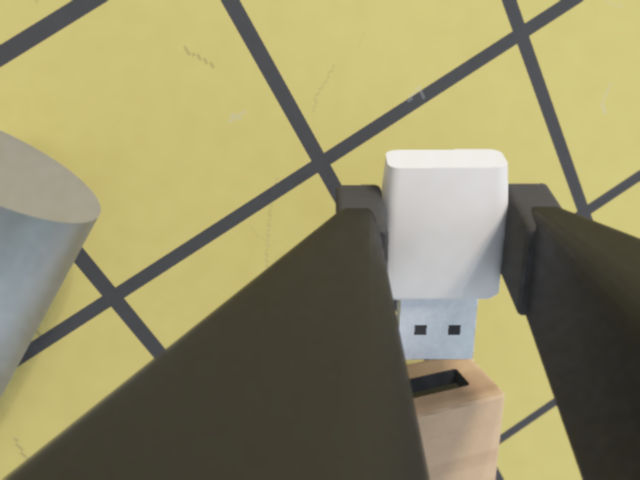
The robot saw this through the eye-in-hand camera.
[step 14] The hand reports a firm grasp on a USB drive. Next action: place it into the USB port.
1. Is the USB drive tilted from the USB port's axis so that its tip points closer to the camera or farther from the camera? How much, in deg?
0°
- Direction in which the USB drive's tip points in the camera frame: [0.01, 0.90, 0.44]
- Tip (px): x=433, y=352

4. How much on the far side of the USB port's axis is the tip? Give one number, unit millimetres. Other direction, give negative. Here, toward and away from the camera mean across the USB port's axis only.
0
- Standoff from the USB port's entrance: 6 mm
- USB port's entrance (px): x=429, y=384
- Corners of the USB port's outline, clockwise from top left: x=388, y=383, x=456, y=368, x=470, y=384, x=401, y=401
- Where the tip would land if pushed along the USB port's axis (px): x=431, y=383
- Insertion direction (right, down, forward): [0.01, 0.90, 0.44]
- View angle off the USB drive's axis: 56°
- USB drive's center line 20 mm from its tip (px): x=440, y=241

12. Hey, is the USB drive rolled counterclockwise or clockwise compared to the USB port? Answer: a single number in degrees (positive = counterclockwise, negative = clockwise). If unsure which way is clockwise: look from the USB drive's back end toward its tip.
-20

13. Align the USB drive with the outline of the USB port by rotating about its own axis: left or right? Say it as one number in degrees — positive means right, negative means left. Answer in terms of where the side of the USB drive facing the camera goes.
20
